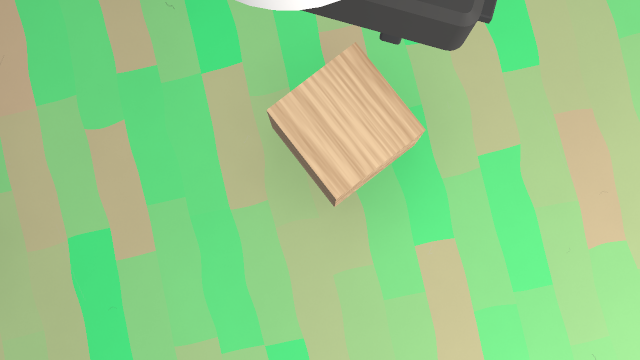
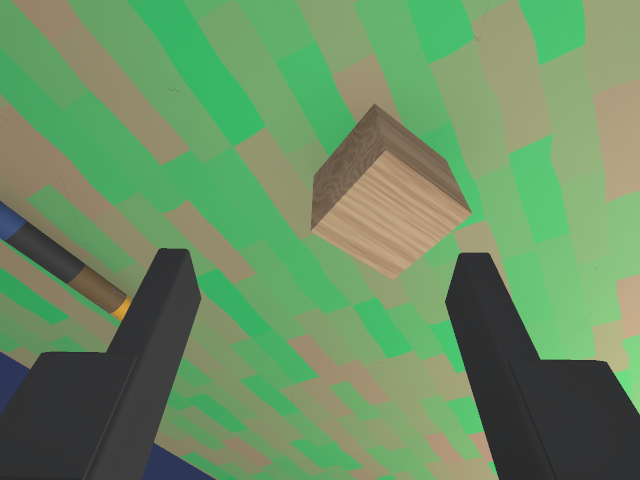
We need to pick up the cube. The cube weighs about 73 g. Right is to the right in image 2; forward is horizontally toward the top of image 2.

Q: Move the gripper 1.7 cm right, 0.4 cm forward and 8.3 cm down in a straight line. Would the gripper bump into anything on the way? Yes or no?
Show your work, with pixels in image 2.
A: Path of the gripper's tip: (323, 276) to (366, 131)
Height above the table: 11.5 cm to 3.2 cm
Nothing is in the way.
Answer: No
